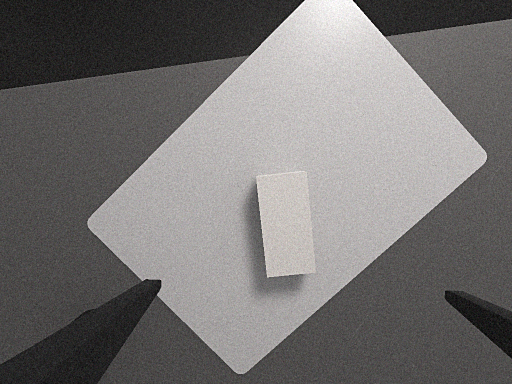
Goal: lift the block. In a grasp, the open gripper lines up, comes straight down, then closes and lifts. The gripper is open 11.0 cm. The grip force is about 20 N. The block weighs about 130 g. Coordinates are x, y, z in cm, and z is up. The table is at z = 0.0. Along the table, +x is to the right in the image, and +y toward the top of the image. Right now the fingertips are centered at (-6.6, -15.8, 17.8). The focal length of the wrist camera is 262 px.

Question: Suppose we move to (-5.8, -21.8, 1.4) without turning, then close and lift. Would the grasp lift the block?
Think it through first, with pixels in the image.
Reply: Open fingertips: (231, 269) and (338, 273)
Their height above the table: 1.4 cm
Way in: clear.
The fingers overlap it by 1.7 cm from their tips.
They meet a corner or a slope.
That's too steep for friction to hold.
Answer: No
